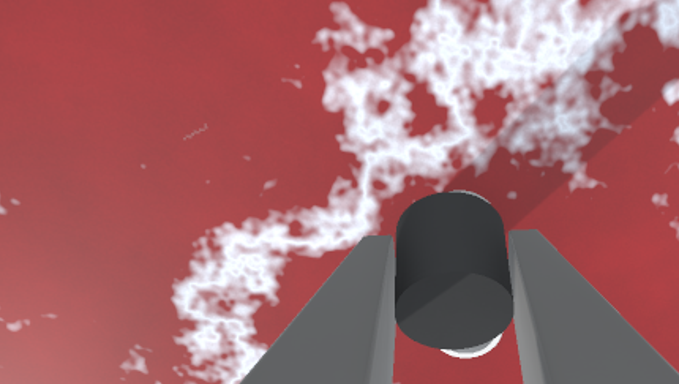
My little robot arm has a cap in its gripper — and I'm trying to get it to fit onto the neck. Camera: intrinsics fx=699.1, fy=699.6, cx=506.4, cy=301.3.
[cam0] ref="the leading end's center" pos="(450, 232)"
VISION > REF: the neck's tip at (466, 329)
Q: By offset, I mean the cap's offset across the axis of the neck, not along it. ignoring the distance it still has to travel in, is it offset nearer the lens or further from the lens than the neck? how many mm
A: nearer the lens, 31.2 mm
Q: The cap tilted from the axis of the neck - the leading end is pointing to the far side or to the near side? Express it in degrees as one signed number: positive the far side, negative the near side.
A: -17
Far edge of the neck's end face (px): (468, 358)
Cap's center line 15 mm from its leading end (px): (453, 283)
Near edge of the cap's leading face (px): (447, 190)
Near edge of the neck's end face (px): (465, 297)
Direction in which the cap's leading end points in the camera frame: [-0.09, -0.75, 0.66]
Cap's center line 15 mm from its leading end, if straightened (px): (451, 266)
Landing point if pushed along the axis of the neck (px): (449, 216)
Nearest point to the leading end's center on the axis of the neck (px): (468, 347)
